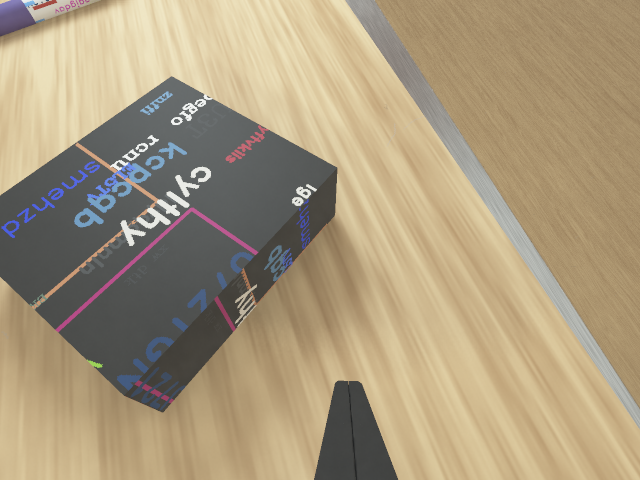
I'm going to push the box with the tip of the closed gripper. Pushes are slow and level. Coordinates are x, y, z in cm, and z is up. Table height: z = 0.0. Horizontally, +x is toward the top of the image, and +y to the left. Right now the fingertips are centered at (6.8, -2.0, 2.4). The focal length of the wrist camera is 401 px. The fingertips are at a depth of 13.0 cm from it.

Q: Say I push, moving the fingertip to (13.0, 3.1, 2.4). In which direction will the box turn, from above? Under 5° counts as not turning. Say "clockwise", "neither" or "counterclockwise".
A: counterclockwise
